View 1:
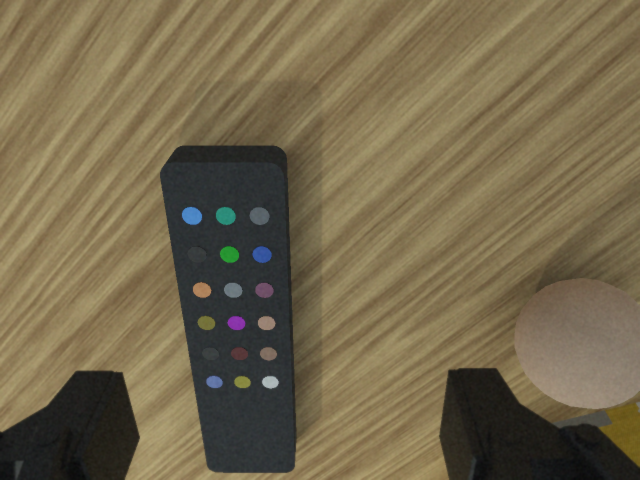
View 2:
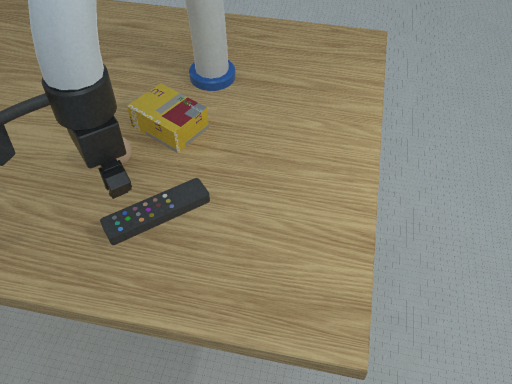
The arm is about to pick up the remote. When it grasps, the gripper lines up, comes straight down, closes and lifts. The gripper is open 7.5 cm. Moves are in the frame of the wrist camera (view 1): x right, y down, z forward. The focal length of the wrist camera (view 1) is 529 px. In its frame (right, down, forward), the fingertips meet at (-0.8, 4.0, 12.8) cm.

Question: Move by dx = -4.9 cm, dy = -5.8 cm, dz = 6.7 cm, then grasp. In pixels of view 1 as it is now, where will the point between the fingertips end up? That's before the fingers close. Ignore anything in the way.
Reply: (166, 191)

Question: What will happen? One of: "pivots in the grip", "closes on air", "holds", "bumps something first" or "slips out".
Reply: bumps something first
